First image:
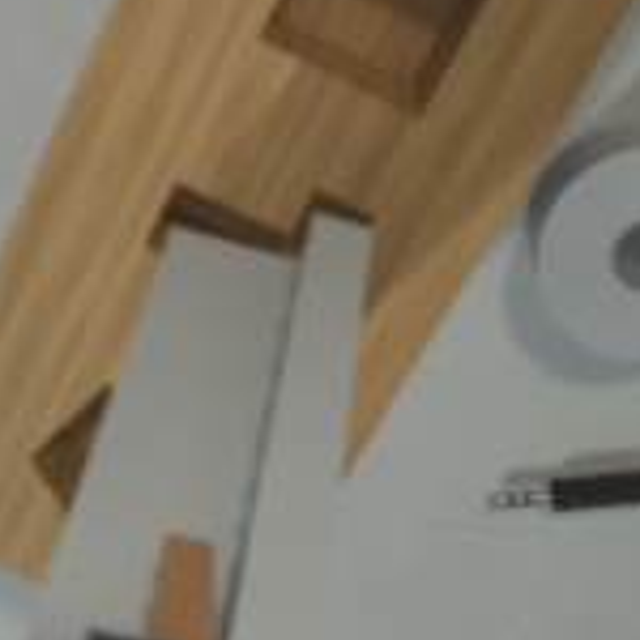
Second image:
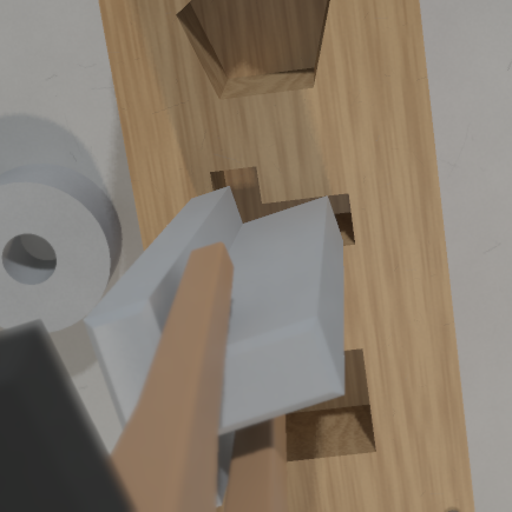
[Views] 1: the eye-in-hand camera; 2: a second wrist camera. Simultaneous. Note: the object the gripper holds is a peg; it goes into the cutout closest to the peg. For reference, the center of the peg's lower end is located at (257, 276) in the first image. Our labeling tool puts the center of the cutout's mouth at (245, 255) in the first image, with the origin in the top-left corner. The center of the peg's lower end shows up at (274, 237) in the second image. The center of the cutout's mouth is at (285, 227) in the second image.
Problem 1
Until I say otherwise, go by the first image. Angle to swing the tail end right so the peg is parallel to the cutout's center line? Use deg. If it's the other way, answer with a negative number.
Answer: 3

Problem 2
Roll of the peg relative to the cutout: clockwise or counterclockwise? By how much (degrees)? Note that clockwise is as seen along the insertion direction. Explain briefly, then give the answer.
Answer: Across its tip, its midline runs from (175, 253) to (338, 299)
Matched to the cutout, that would run from (180, 240) to (332, 312)
So it's rolled about 12° counterclockwise
Answer: counterclockwise, 12 deg

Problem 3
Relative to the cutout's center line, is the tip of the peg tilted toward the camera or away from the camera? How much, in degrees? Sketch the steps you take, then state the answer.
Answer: Tip at (257, 276)
50 mm back along its center line: (205, 482)
If it were straight, that would be at (235, 435)
The difference has a component of 53.9 px away from the camera
At about 6.84 px/mm, that's 53.9 / 6.84 = 7.9 mm
Its tail end leans asin(7.9 / 50) = 9° that way, so its tip points toward the camera
Answer: toward, 9 deg
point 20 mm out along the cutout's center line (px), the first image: (237, 306)
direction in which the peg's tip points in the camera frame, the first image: [0.13, -0.56, 0.82]
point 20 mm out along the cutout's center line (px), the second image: (282, 260)
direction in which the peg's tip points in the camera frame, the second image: [0.03, -0.07, 1.00]
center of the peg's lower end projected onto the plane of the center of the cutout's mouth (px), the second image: (275, 228)
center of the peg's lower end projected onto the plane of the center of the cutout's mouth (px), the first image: (259, 261)
